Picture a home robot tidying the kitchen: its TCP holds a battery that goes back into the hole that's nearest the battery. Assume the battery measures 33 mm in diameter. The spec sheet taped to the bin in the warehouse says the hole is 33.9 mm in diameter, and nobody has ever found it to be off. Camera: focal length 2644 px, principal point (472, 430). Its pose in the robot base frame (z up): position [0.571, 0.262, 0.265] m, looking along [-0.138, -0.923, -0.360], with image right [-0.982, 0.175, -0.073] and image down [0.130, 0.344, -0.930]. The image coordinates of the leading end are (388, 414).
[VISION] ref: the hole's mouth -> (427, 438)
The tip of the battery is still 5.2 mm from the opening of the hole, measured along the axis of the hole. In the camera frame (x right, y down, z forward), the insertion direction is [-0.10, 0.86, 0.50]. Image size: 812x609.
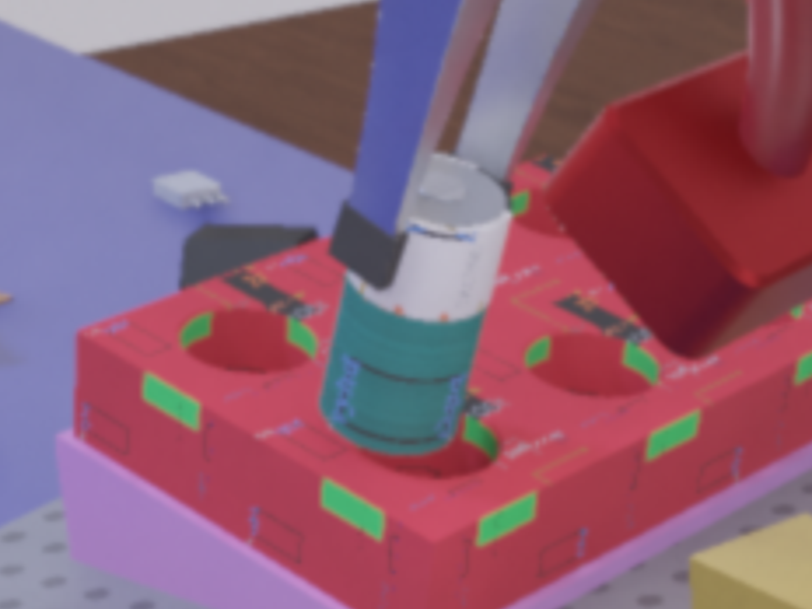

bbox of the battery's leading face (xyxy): [318, 373, 457, 456]
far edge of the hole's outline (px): (431, 402)
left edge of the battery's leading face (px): (318, 400)
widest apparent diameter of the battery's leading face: 142 px
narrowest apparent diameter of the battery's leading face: 79 px
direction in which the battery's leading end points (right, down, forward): [-0.21, 0.80, 0.56]
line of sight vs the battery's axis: 56°
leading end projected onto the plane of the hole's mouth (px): (386, 433)

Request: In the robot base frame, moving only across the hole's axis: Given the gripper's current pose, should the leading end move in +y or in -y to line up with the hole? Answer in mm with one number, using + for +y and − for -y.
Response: 2.1

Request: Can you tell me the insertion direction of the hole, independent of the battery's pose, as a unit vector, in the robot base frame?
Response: [0.15, -0.19, -0.97]

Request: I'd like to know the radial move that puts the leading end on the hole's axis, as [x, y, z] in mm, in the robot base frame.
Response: [-9.4, 2.1, -1.8]

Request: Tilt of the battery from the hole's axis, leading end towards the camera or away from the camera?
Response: away

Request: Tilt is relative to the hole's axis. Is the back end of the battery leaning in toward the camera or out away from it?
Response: toward

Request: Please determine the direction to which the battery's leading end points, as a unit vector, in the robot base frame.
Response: [0.23, -0.28, -0.93]

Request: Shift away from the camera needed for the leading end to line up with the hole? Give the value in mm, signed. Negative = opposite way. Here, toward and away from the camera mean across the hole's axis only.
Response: -0.3
